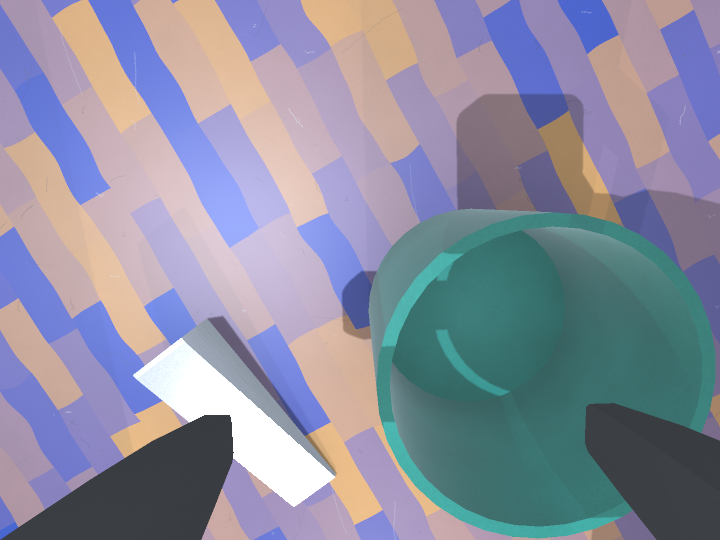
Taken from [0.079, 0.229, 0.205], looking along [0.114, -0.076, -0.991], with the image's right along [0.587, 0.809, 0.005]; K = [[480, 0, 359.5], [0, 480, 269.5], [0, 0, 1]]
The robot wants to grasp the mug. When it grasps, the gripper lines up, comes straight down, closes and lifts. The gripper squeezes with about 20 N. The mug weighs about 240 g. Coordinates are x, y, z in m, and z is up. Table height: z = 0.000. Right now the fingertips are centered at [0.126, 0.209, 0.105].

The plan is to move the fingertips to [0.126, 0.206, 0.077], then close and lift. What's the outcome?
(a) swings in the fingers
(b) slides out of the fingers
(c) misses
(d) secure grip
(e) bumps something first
d

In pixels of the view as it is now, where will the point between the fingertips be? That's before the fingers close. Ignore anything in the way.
[389, 388]
